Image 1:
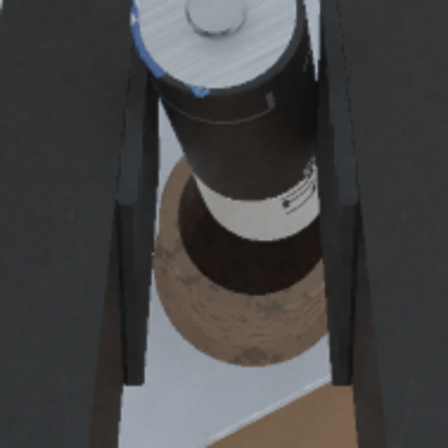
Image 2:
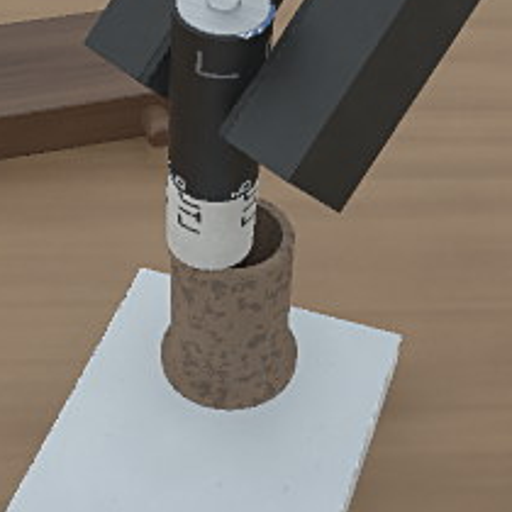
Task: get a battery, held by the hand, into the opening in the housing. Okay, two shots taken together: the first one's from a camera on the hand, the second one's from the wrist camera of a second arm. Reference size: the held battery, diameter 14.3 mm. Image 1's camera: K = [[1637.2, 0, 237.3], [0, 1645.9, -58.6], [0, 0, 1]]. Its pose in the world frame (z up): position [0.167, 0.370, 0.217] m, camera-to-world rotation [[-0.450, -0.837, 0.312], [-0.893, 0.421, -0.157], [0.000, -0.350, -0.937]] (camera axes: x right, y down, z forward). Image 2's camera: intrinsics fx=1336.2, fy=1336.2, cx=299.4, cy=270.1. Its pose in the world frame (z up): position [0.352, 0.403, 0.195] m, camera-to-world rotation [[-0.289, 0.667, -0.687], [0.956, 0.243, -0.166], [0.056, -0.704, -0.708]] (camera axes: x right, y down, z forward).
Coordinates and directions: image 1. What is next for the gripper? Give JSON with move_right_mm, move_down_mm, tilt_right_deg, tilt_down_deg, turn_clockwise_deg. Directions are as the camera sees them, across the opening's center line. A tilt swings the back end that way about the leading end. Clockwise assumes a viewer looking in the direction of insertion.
{"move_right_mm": -1.1, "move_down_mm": 4.2, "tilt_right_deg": 5, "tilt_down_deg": 3, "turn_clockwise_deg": 0}
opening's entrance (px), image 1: (255, 216)
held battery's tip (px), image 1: (265, 176)
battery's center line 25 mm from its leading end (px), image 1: (245, 106)
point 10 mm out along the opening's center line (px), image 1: (256, 197)
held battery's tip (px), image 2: (209, 238)
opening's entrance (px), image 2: (232, 233)
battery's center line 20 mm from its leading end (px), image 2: (214, 154)
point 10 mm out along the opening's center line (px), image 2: (233, 188)
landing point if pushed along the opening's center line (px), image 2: (209, 241)
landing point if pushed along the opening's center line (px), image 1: (265, 177)
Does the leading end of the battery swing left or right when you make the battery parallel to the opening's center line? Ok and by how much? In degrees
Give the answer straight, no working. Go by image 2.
2° right
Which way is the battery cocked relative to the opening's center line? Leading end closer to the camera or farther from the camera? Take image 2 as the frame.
farther
